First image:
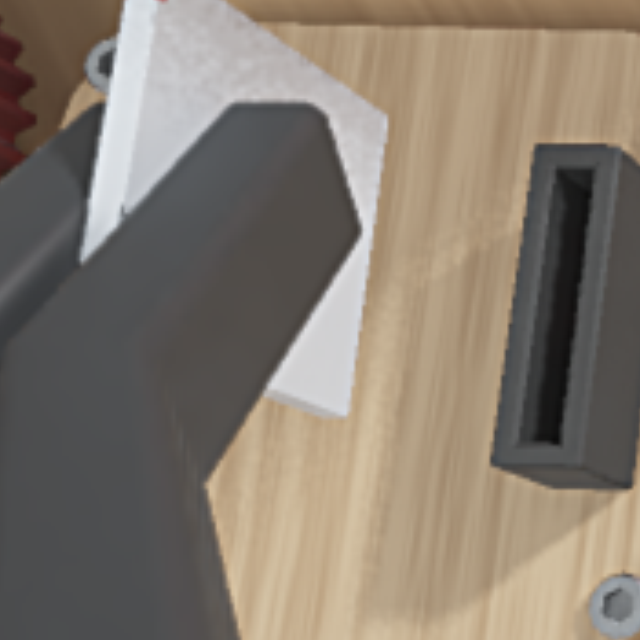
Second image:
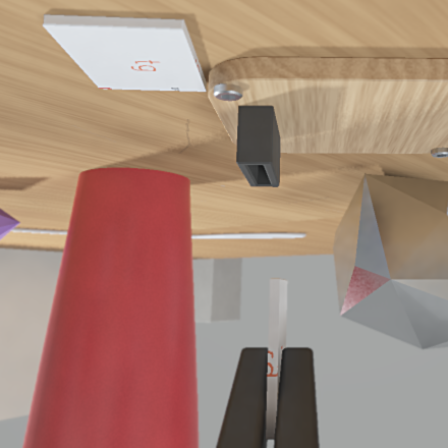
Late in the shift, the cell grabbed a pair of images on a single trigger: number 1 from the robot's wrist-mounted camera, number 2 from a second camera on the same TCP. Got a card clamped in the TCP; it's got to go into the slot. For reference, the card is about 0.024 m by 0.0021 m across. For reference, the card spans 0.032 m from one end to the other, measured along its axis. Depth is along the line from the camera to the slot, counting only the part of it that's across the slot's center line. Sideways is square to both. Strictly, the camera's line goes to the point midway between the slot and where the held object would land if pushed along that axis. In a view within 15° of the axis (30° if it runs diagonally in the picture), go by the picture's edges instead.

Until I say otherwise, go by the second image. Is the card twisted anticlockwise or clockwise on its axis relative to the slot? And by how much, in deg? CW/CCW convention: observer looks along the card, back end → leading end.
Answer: Anticlockwise, 1 degree

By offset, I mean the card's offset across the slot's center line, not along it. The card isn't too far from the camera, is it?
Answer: No, it isn't.

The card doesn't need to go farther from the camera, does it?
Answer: Yes, it does.

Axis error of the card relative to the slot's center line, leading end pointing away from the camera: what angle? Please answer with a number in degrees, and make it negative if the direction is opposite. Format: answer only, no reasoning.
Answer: 0
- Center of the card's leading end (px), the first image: [356, 264]
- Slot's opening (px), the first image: [555, 301]
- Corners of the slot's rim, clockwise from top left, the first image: [553, 165], [593, 166], [557, 443], [515, 442]
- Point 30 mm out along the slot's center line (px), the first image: [406, 210]
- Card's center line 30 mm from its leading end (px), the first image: [134, 146]
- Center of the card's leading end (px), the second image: [279, 279]
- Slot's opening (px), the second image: [260, 176]
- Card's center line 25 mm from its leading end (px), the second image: [276, 392]
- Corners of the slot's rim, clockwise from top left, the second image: [246, 165], [262, 165], [271, 185], [257, 185]
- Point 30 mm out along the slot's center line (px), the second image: [256, 299]
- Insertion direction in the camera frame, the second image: [0.00, -0.97, 0.24]
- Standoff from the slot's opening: 25.3 mm
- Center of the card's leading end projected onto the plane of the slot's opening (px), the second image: [281, 174]
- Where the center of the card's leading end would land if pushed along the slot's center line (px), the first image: [489, 333]

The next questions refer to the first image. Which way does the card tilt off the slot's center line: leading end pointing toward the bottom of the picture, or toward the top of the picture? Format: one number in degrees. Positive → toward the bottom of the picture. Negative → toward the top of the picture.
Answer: 0
